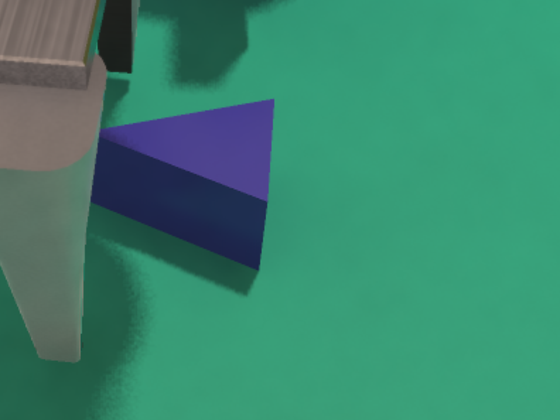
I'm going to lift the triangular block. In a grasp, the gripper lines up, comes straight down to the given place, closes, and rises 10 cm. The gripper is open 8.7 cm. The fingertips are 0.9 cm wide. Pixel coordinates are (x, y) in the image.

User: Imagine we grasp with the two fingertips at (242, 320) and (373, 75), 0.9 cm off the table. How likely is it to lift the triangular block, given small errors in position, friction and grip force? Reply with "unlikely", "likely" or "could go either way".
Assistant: could go either way
